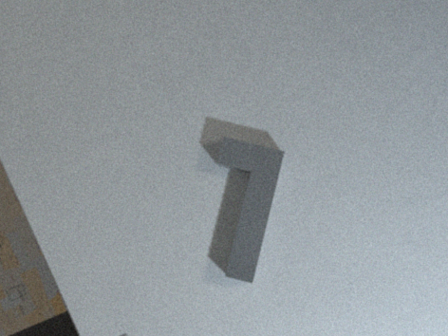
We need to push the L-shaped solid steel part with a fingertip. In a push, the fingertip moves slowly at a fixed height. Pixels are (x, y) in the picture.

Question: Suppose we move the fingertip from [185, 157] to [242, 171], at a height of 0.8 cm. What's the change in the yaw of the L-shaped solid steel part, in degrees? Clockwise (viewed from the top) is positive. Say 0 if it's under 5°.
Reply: 19
